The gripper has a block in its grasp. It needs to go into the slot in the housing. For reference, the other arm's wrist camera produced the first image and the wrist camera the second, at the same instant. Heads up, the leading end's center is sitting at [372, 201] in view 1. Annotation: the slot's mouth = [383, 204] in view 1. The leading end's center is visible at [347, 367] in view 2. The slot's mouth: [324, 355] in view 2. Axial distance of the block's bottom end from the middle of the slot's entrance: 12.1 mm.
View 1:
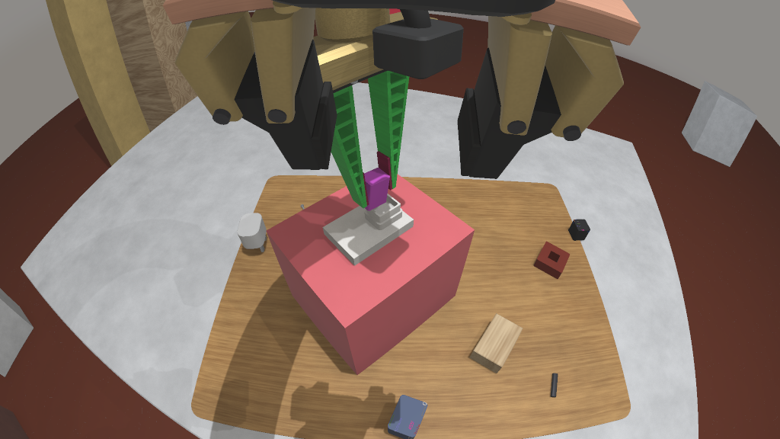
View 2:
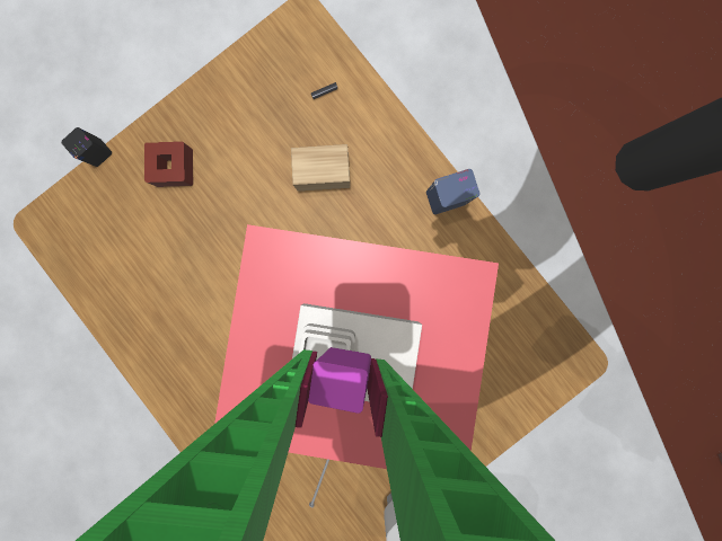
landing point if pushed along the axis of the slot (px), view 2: [348, 359]
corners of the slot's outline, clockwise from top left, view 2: [305, 335], [347, 342], [342, 375], [300, 368]
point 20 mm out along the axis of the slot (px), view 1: [383, 188]
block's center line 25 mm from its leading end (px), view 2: [339, 383]
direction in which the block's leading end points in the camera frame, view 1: [-0.12, 0.70, 0.70]
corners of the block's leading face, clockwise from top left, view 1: [356, 201], [375, 192], [387, 202], [368, 211]
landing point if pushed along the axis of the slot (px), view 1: [372, 211]
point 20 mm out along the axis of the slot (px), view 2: [318, 368]

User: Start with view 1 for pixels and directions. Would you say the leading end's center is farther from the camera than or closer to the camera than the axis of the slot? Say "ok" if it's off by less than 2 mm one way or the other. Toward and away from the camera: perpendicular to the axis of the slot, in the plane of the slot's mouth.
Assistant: closer
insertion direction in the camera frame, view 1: [-0.01, 0.69, 0.72]
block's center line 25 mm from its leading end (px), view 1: [374, 180]
